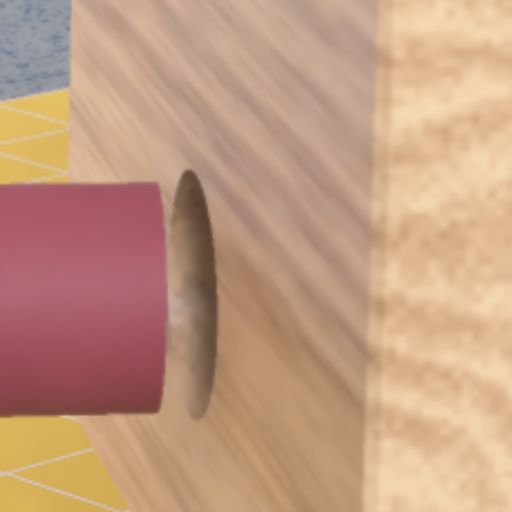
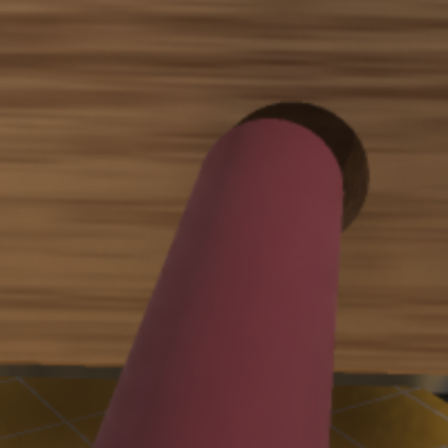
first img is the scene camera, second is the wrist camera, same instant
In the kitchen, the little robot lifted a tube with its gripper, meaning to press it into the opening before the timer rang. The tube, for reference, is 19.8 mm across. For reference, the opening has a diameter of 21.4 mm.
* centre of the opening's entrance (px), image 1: [192, 294]
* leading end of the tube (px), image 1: [156, 297]
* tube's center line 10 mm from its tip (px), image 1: [37, 299]
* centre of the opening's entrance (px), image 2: [291, 177]
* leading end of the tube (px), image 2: [270, 189]
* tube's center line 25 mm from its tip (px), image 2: [256, 252]
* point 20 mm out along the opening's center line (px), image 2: [299, 225]
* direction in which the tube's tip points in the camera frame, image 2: [0.10, -0.18, 0.98]
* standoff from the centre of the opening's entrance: 2.5 mm
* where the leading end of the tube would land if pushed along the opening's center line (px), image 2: [269, 183]
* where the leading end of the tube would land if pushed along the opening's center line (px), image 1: [185, 296]
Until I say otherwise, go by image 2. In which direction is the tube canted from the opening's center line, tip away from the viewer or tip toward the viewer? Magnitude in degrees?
1 degree away
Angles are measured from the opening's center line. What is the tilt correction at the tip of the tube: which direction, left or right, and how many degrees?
Left, 6°
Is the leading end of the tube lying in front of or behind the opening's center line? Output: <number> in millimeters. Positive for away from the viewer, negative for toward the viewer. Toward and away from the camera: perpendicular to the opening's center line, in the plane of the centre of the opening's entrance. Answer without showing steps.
0.5
